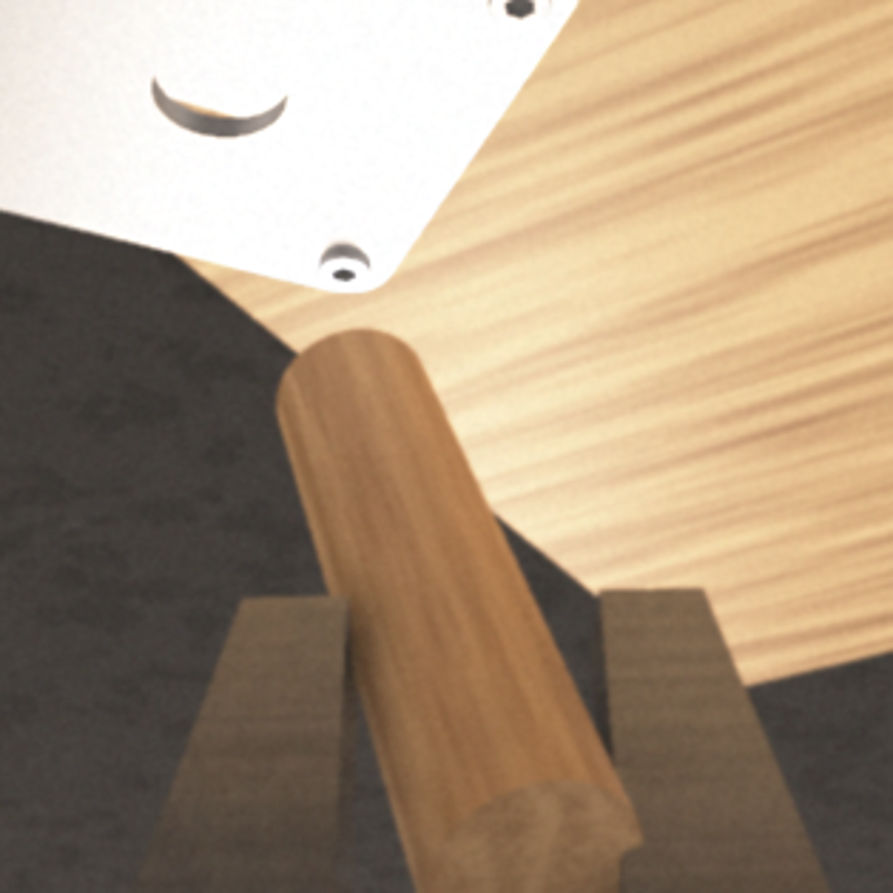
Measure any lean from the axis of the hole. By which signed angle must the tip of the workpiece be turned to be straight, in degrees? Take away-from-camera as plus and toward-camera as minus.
-28.0°

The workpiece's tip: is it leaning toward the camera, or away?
away

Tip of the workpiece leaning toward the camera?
No

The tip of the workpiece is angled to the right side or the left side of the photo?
It is angled to the left side.

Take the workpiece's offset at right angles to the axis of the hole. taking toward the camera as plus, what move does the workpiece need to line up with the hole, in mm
+2 mm

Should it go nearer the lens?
Yes

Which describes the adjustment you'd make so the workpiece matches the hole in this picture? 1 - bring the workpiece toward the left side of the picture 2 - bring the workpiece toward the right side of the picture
1

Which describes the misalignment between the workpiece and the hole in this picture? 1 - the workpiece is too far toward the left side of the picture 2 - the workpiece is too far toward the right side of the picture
2
